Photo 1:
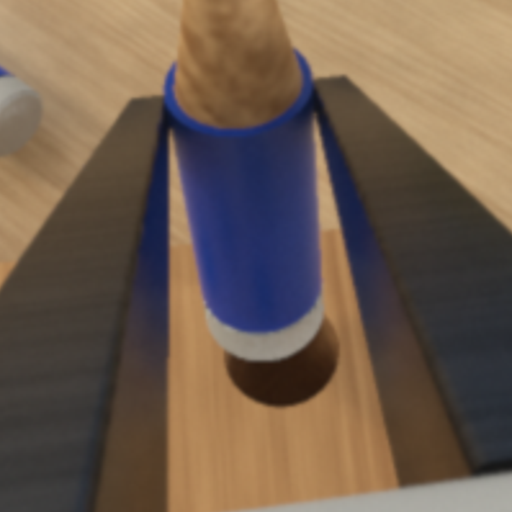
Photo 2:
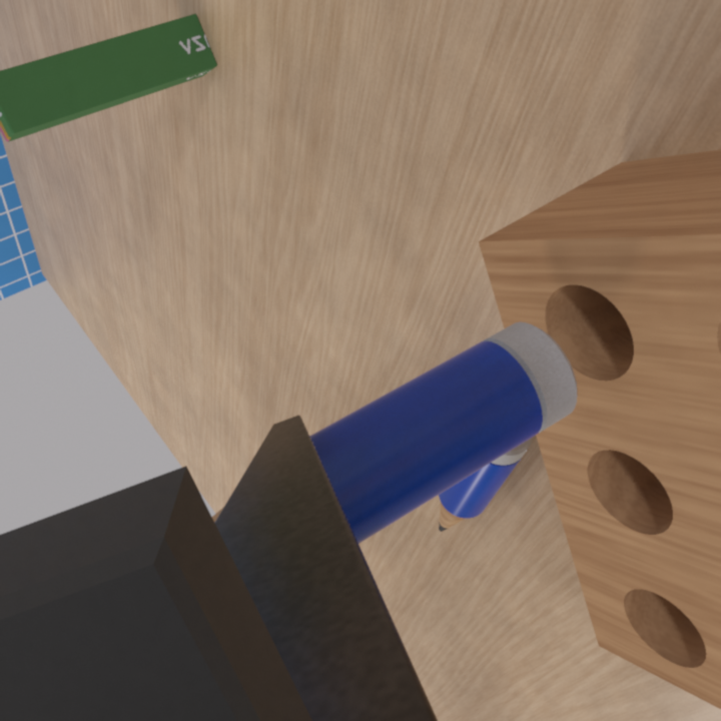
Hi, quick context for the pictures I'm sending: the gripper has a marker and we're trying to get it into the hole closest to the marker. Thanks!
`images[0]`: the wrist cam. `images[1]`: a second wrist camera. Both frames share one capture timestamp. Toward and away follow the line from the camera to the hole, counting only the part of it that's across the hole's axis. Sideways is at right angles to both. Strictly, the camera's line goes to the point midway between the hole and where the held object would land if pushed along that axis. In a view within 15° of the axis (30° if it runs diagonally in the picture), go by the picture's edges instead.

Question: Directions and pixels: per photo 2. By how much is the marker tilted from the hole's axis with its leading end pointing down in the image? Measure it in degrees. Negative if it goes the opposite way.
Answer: 4
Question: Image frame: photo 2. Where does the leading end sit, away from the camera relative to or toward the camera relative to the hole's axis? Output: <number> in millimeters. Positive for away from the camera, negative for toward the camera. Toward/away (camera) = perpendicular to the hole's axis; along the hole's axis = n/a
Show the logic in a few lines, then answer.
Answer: Photo 2: leading end at (543, 367), hole at (587, 333)
Photo 1: leading end at (265, 311), hole at (281, 350)
Let g be the gap along the axis, d the offset away from photo 2's camera, and s the offset downward in photo 2
s ≈ 0.4 mm
In photo 2 it looks 9.6 mm out along the axis: 0.75 g + 0.66 d = 9.6
In photo 1 it looks -2.1 mm across the axis (right is positive): -0.53 d - 0.85 s = -2.1
Solving: g = 9.9 mm, d = 3.3 mm
Final answer: 3.3
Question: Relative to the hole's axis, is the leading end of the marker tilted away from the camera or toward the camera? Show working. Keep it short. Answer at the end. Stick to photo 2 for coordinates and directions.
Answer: If it were straight, the marker would be seen about 52° from end-on
It's seen about 60° from end-on
Its back end leans 60 - 52 = 8° away from the camera, so its leading end points toward the camera
Final answer: toward
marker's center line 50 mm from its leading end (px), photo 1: (239, 90)
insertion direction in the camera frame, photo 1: [0.01, 0.61, 0.80]
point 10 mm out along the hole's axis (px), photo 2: (551, 358)
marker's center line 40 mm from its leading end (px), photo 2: (356, 476)
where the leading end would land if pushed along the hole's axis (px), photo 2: (578, 342)
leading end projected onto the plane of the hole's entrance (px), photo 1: (267, 336)
